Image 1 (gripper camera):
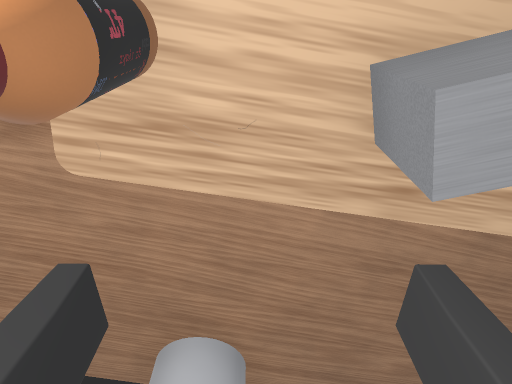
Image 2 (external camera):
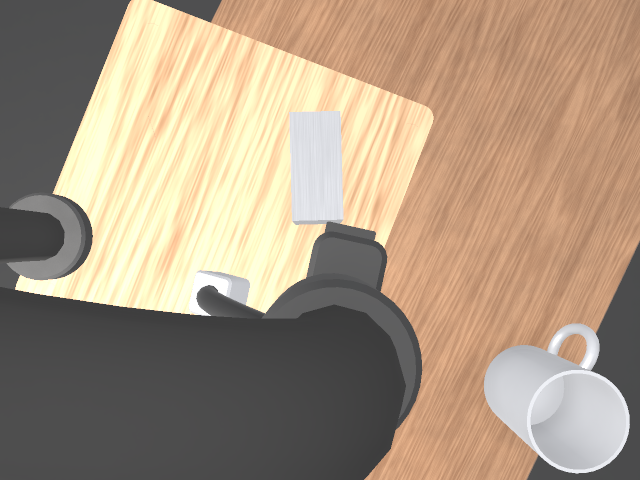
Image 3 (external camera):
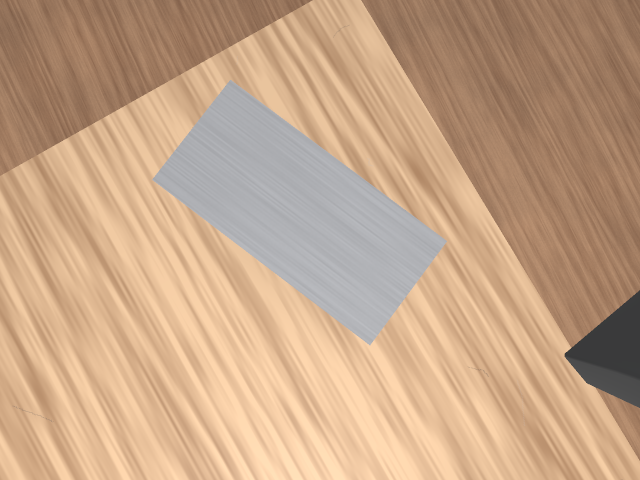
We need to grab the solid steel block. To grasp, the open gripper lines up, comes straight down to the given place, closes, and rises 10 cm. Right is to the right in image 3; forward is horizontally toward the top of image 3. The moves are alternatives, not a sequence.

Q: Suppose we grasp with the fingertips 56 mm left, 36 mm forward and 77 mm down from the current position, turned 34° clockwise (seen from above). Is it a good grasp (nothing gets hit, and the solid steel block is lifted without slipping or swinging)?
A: No.

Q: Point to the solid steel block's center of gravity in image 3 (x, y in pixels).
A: [303, 220]

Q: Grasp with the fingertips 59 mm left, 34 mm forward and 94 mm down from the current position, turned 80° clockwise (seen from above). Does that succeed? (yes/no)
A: no

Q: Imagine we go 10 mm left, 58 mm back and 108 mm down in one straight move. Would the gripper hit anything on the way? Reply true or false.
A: true
